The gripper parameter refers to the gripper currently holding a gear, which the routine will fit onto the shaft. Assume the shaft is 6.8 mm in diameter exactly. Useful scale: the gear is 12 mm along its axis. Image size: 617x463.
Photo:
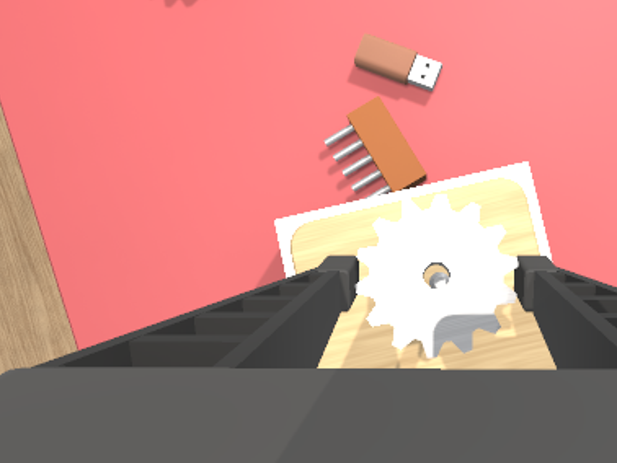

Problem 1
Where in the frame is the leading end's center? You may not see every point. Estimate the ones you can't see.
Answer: (436, 277)
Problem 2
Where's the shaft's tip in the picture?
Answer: (439, 282)
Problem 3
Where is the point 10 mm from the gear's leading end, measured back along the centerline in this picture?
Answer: (436, 275)
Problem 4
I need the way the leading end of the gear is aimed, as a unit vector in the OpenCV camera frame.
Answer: [0.02, 0.03, 1.00]
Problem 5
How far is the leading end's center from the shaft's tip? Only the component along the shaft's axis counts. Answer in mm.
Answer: Hard to tell when looking along the axis: roughly 10 to 30 mm. A look from the side would settle it.
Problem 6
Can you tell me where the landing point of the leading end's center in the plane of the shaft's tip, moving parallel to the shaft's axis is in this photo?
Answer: (437, 282)
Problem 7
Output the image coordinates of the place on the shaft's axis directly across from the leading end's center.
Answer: (439, 277)
